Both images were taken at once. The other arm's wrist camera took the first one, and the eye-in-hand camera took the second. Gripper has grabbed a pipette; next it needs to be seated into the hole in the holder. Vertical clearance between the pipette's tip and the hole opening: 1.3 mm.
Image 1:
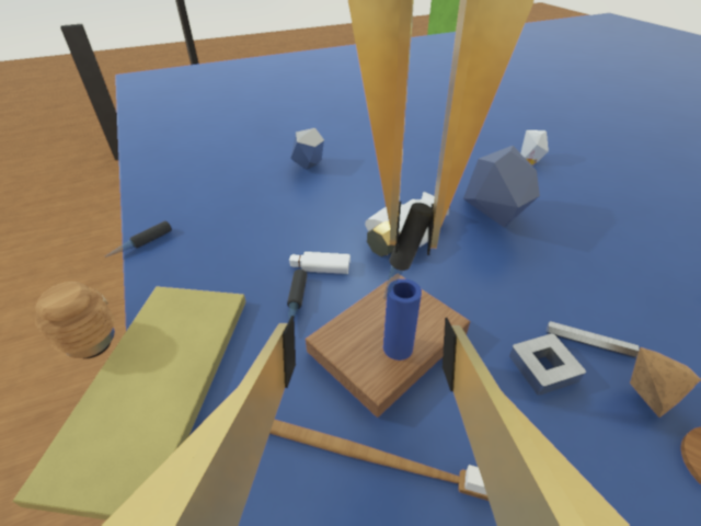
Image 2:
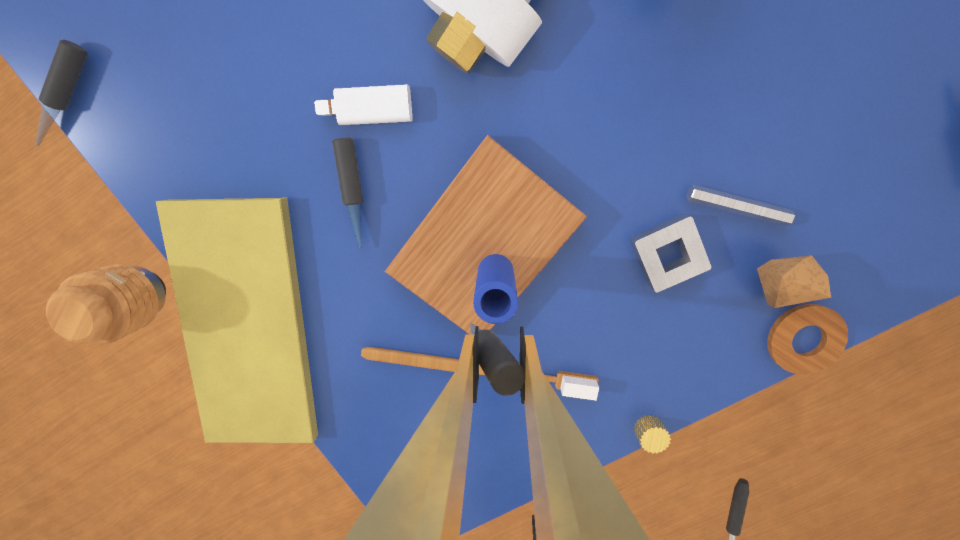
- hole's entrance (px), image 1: (404, 290)
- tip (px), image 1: (384, 298)
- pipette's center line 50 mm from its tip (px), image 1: (414, 227)
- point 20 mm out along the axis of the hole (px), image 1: (407, 264)
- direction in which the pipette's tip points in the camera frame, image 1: [-0.25, 0.76, 0.60]
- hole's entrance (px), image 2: (495, 303)
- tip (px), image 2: (471, 324)
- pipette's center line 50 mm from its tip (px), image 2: (499, 365)
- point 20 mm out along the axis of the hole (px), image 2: (495, 319)
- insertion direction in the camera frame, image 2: [0.03, -0.26, 0.97]
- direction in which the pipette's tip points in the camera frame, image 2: [-0.21, -0.16, 0.96]
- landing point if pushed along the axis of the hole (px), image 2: (471, 323)
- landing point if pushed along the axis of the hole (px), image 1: (384, 300)
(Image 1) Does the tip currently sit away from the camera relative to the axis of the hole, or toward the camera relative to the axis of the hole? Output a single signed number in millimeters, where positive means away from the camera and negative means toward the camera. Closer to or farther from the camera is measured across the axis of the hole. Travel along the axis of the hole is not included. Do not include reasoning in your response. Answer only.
-9.7
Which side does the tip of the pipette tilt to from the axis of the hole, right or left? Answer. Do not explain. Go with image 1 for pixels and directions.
left
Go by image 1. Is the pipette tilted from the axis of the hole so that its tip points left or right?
left
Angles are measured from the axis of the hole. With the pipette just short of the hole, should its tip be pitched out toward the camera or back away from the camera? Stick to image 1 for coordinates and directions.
Back away from the camera
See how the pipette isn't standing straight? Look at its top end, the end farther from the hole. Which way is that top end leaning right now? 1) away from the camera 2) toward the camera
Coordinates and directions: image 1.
1
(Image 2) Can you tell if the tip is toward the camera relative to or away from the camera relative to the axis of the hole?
away
